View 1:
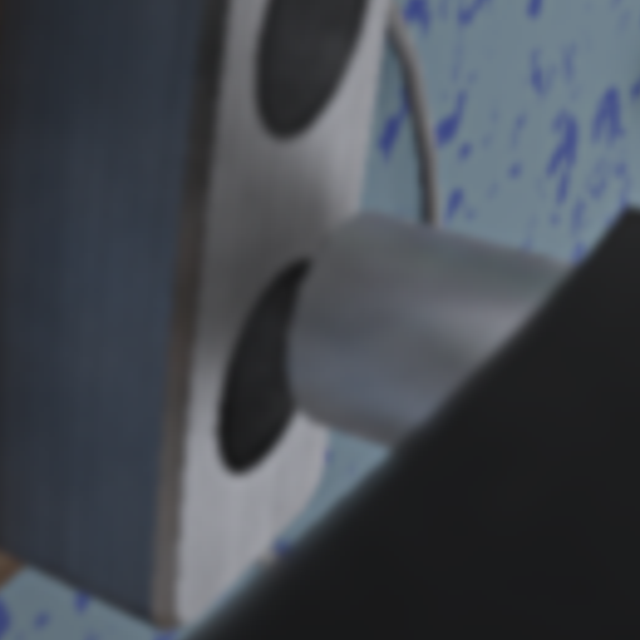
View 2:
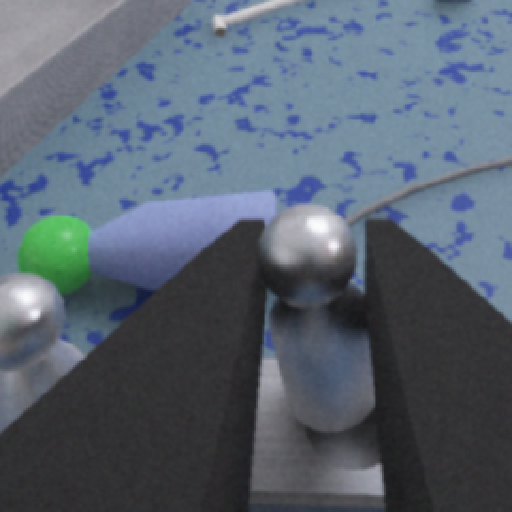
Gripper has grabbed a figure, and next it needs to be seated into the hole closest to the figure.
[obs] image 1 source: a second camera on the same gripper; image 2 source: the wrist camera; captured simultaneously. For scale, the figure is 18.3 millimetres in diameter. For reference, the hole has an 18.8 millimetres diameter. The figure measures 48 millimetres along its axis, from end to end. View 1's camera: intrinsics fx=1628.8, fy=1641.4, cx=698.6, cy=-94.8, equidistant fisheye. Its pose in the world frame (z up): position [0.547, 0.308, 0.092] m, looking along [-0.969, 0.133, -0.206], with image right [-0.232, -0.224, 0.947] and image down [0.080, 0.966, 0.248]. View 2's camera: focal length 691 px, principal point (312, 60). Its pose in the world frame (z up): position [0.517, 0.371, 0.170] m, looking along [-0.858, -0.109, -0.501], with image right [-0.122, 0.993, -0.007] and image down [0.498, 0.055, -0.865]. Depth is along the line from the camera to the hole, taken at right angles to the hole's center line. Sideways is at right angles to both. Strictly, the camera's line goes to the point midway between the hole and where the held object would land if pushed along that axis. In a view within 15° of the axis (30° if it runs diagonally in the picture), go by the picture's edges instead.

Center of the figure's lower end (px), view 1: (344, 317)
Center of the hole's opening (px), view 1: (273, 368)
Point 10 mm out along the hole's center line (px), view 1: (384, 410)
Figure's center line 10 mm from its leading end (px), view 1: (452, 349)
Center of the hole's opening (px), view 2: (353, 420)
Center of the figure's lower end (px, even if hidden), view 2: (332, 386)
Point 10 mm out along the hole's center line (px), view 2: (354, 388)
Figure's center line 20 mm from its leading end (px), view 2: (320, 325)
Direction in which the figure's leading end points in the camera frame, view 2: [0.12, 0.81, 0.57]
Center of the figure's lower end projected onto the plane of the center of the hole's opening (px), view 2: (332, 397)
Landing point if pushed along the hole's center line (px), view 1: (305, 302)
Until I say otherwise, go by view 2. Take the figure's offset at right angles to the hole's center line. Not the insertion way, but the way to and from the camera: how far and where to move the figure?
4.6 mm closer to the camera
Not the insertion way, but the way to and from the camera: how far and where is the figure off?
4.6 mm too far from the camera
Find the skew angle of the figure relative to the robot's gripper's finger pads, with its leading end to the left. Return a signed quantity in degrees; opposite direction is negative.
-6.5
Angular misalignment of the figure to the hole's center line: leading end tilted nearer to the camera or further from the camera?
Further
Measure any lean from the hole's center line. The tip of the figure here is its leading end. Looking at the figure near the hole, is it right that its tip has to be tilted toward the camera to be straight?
Yes
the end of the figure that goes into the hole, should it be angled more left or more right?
left
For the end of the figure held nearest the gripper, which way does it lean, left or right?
left
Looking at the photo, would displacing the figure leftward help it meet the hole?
No
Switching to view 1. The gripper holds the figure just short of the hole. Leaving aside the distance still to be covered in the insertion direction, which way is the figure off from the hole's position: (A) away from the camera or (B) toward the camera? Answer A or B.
A
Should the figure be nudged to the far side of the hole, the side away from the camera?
No
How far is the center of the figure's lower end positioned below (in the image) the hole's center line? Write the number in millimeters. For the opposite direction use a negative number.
-6.0
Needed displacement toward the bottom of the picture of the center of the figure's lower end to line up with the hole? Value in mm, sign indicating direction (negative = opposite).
6.0
